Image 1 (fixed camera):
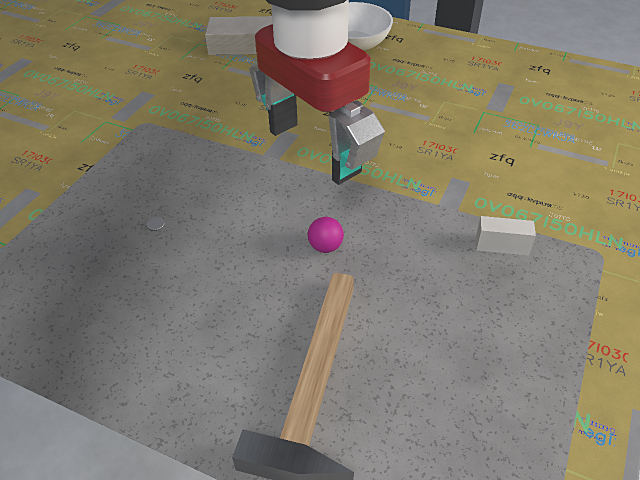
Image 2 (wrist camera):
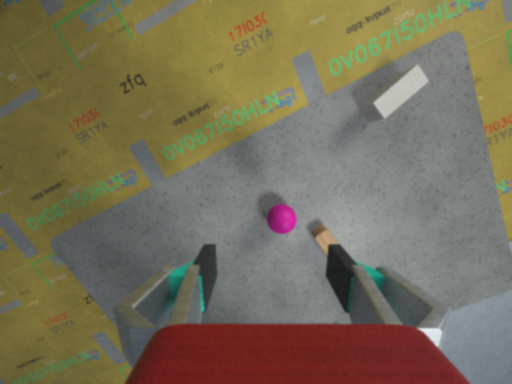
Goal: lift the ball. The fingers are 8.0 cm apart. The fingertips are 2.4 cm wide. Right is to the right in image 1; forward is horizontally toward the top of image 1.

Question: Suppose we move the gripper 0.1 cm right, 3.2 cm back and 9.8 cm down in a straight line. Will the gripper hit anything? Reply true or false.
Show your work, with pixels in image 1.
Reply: Path of the gripper's tip: (314, 151) to (317, 252)
Height above the table: 10.8 cm to 1.0 cm
After 9.6 cm, a finger hits the hammer at (350, 275).
Answer: true
